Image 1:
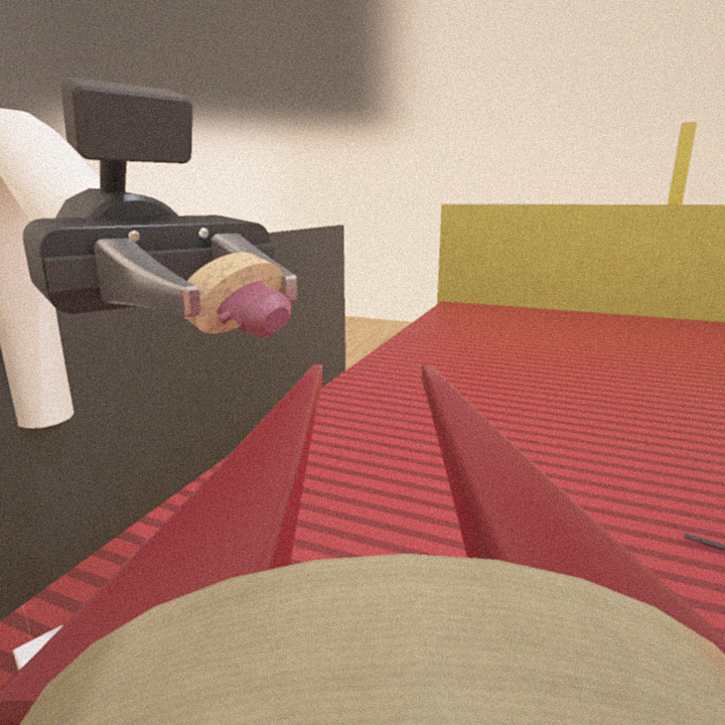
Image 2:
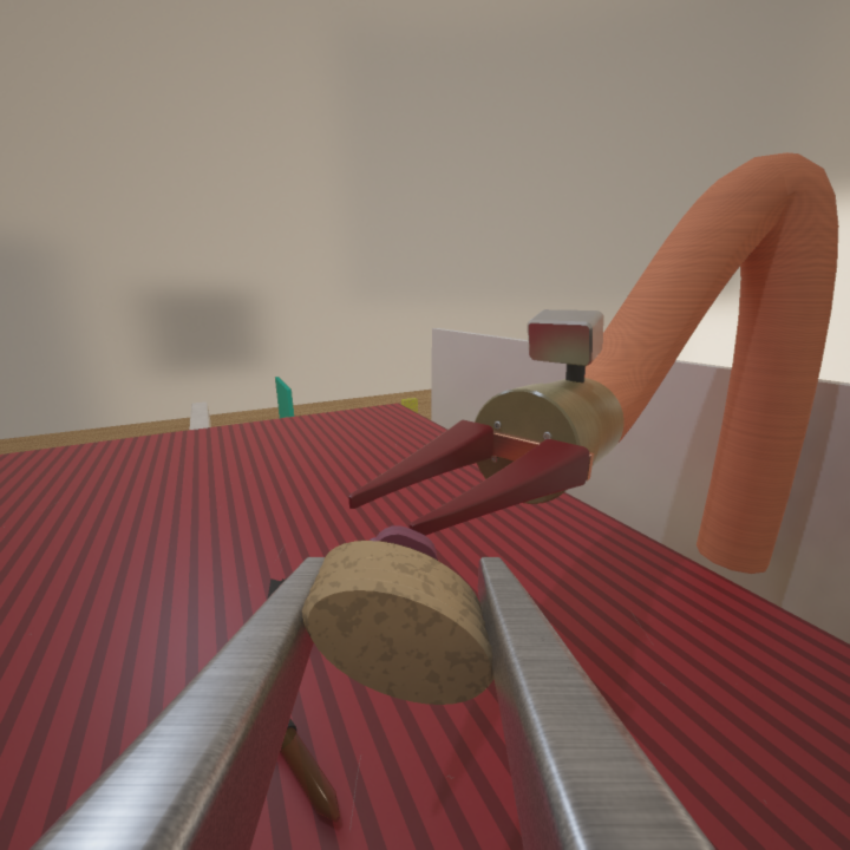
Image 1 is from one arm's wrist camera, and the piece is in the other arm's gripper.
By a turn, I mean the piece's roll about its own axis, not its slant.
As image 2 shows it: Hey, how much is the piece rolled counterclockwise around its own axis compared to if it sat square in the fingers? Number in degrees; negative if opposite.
-26
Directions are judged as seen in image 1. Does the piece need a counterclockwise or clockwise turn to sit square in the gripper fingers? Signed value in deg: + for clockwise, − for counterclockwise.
26
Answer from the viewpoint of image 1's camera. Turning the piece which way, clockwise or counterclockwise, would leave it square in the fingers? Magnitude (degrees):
Clockwise, 26°
